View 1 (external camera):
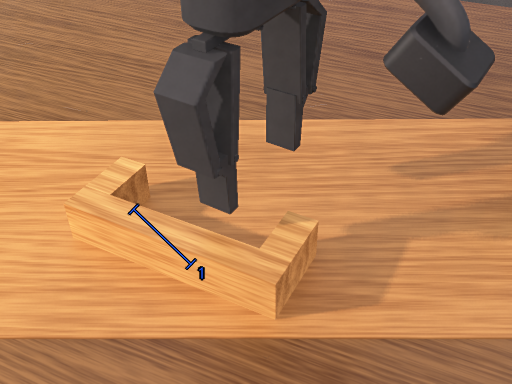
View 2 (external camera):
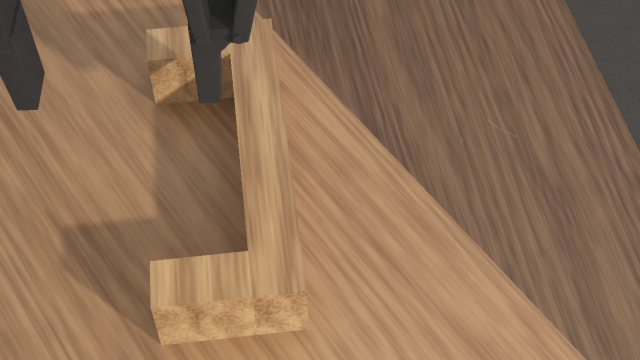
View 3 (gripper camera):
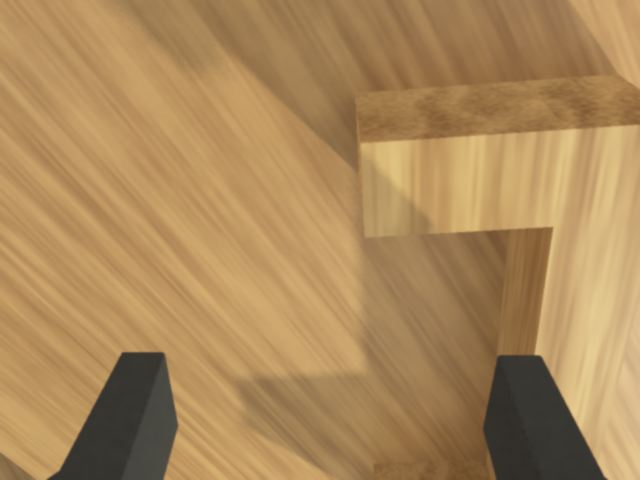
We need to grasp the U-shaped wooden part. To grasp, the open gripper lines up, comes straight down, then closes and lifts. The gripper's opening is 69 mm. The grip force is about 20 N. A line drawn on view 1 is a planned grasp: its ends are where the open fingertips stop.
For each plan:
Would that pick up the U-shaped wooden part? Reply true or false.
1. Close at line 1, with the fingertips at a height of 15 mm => false
